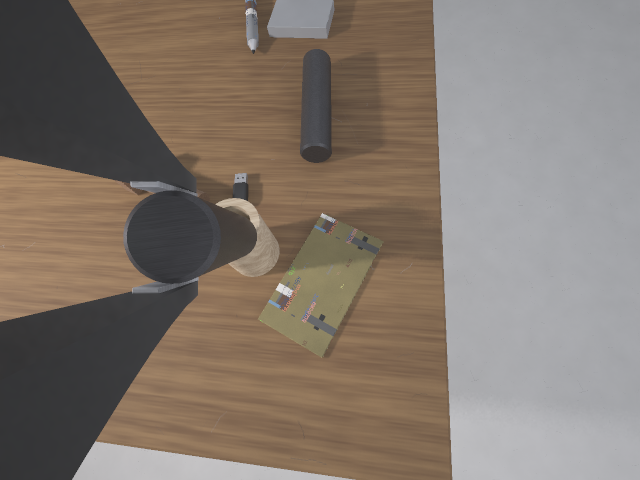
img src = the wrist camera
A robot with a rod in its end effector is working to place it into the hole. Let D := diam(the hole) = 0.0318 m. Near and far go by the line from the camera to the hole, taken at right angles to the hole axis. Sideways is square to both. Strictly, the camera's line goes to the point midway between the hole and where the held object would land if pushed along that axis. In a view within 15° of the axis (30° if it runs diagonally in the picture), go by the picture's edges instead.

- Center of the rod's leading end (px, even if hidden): (235, 236)
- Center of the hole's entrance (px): (229, 225)
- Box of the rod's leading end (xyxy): [216, 217, 254, 255]
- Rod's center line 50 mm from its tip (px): (220, 236)
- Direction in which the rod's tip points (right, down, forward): [-0.11, -0.01, 0.99]
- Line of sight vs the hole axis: 33 degrees
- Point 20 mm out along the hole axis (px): (218, 212)
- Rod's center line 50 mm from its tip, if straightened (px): (203, 203)
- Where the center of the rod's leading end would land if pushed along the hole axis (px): (238, 239)
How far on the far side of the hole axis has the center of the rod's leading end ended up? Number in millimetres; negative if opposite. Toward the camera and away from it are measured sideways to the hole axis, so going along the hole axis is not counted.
-14
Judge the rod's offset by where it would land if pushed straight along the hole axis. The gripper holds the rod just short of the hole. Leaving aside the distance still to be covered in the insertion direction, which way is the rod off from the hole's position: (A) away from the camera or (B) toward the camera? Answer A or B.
B
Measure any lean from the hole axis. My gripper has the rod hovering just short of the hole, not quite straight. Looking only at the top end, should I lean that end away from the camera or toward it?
Away from the camera.
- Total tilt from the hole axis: 26 degrees
